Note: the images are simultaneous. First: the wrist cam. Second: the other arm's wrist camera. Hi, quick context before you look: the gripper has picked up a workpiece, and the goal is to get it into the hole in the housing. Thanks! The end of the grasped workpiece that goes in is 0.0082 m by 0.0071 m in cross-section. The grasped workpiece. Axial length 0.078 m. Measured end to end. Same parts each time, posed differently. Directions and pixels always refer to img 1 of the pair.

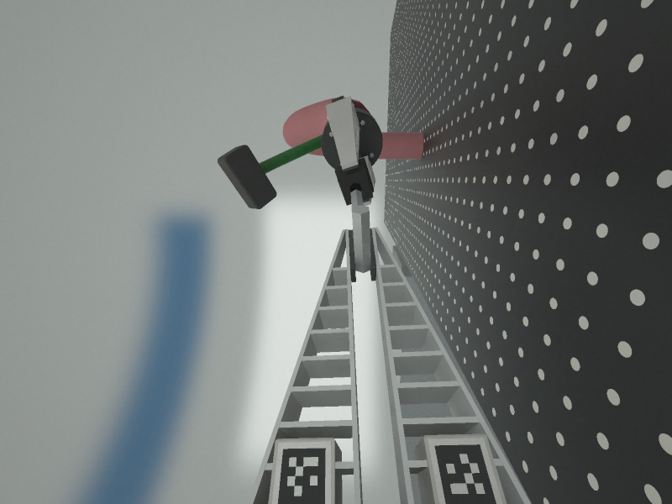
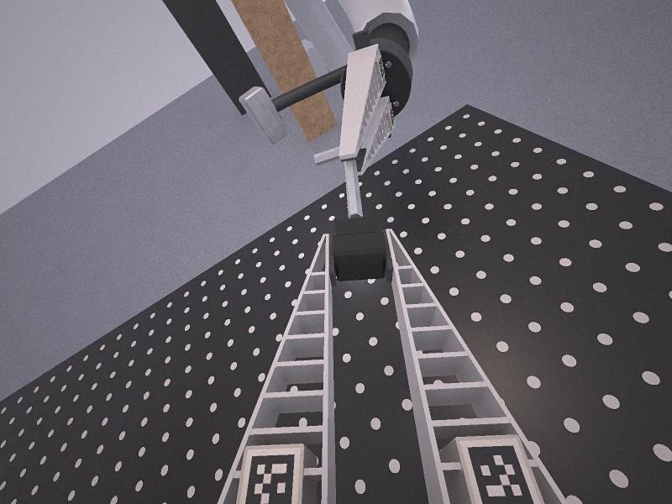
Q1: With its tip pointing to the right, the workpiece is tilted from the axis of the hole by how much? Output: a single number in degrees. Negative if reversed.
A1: 0
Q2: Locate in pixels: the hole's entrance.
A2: (355, 188)

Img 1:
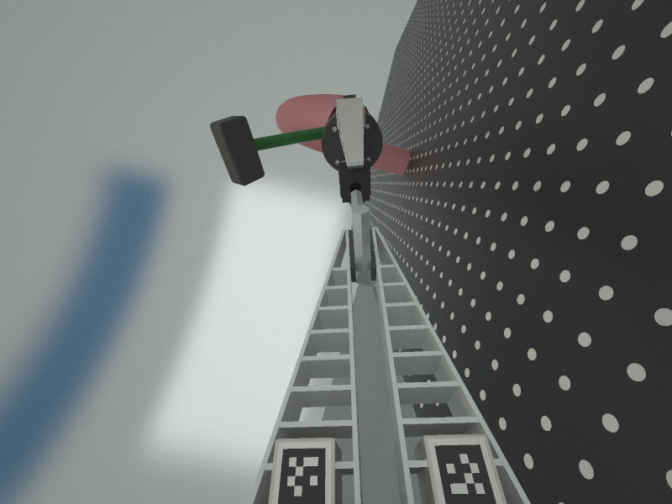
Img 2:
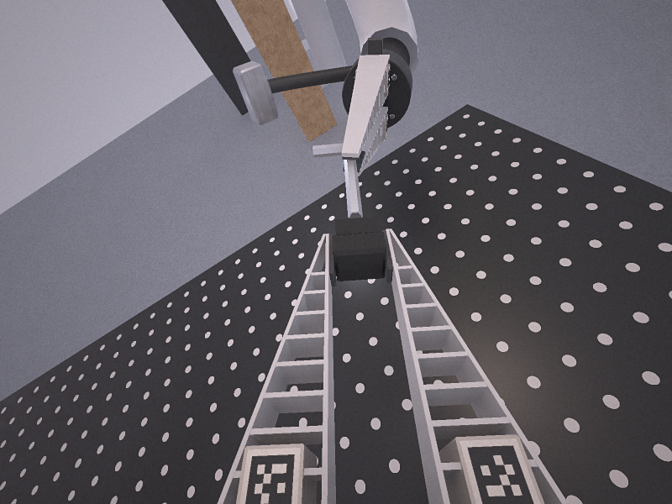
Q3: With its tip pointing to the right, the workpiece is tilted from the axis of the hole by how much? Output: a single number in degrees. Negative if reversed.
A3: 0
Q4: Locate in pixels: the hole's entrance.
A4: (355, 188)

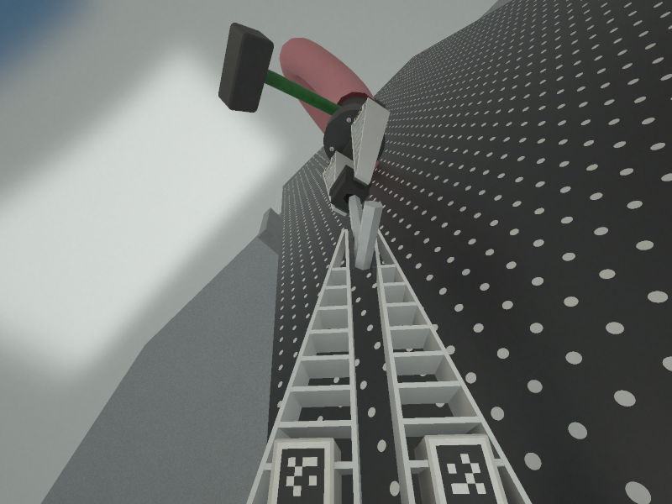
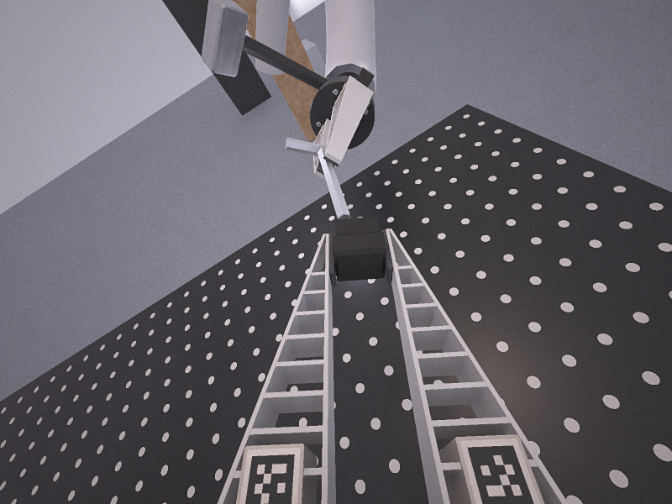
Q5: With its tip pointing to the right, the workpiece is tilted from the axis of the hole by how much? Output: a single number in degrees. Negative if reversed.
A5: -4
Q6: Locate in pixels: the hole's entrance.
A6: (349, 198)

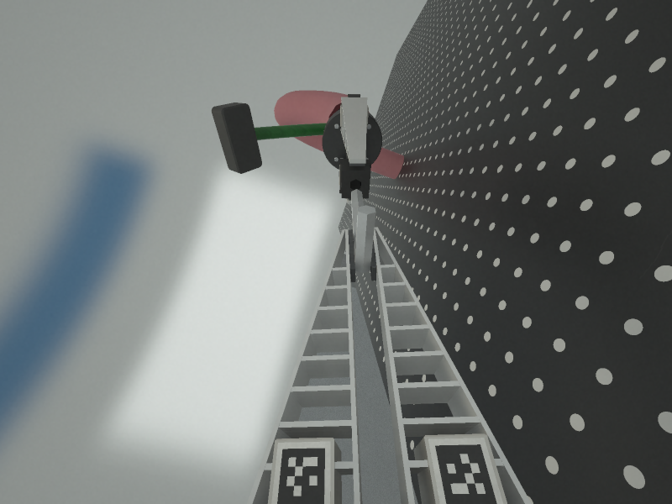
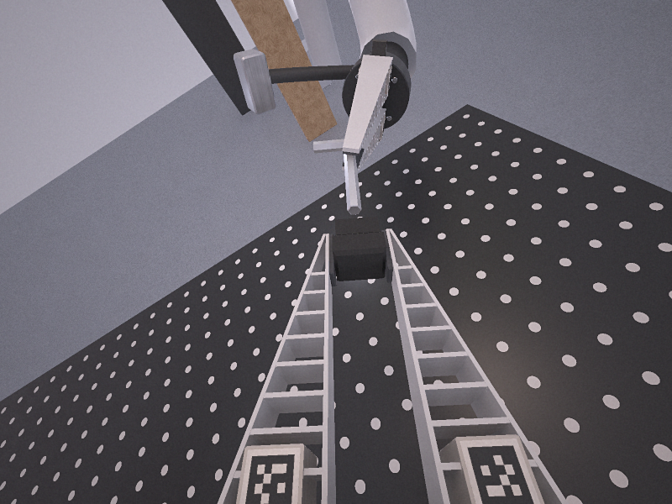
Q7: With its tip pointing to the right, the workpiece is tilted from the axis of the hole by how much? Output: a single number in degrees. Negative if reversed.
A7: 0
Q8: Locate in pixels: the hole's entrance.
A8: (355, 185)

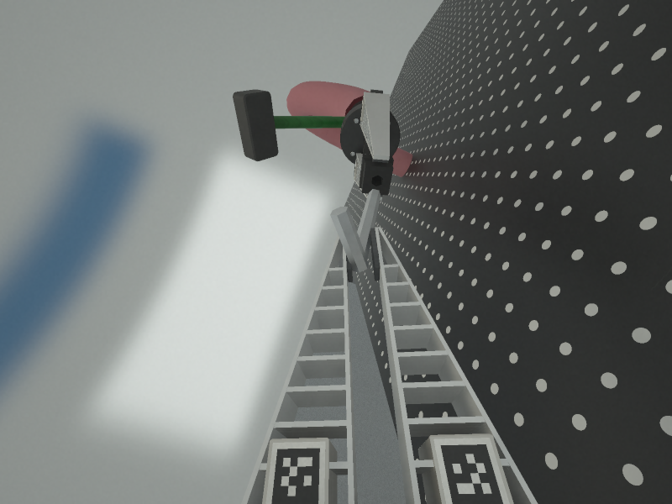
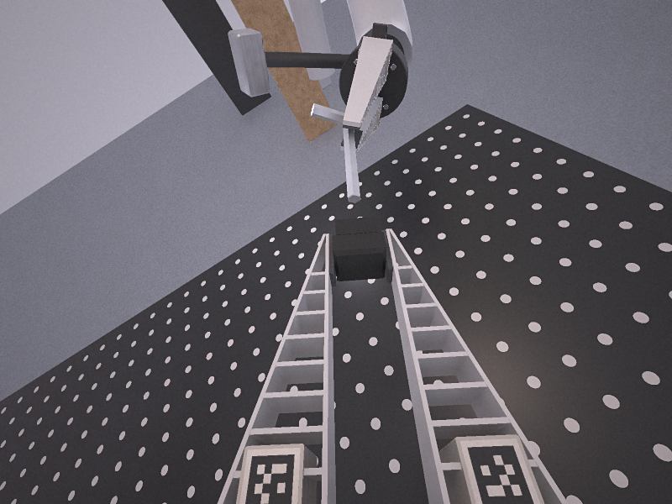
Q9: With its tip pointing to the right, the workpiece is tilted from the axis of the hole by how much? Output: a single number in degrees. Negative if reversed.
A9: +9
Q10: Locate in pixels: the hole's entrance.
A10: (377, 180)

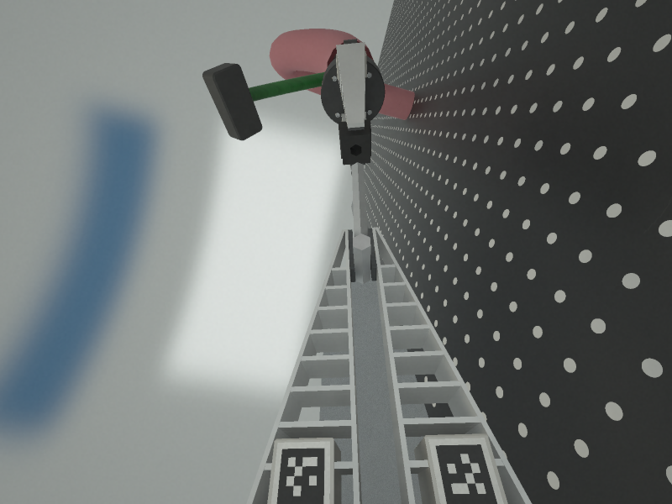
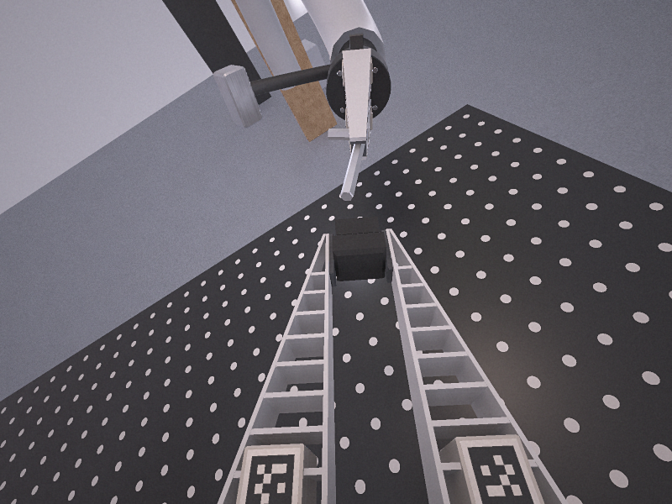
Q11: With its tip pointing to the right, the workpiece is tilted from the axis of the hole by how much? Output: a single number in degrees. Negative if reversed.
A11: +1
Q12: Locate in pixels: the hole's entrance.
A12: (356, 150)
